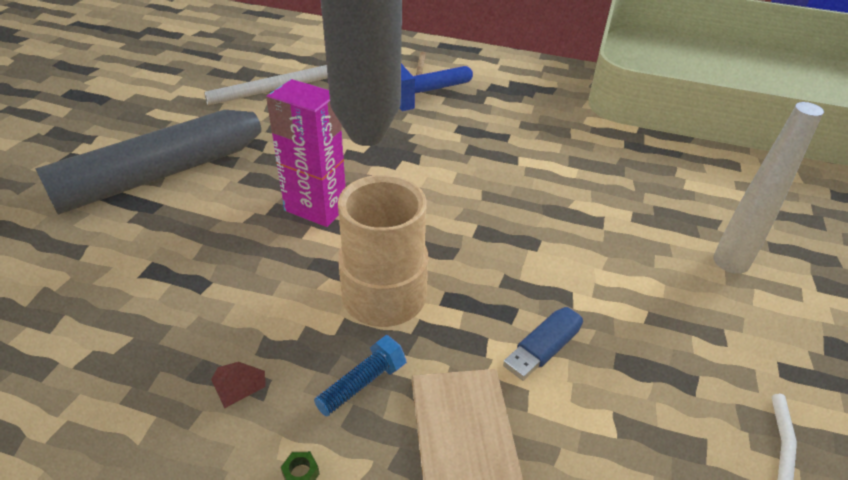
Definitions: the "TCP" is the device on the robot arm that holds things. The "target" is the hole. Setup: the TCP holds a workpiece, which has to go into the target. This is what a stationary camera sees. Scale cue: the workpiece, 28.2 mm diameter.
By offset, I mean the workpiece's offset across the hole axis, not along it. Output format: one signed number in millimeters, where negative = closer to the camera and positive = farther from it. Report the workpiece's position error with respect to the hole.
5
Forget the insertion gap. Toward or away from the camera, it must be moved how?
Toward the camera
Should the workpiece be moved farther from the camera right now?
No
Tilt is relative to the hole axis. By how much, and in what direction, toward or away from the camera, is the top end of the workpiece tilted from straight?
7° toward the camera
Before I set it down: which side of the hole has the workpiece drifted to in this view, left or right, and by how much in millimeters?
Left, 6 millimeters
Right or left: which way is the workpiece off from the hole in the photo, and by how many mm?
Left, 6 mm
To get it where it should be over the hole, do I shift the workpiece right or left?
right
